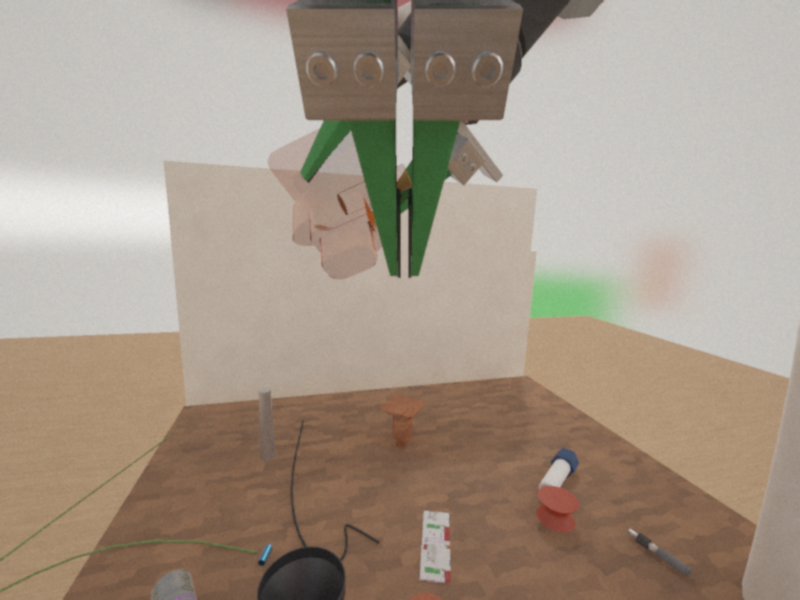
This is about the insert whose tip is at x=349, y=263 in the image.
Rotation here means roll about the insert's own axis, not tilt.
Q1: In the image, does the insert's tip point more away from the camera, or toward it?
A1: Toward
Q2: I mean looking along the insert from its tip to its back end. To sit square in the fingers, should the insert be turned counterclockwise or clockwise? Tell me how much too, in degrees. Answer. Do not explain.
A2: Counterclockwise, 20°
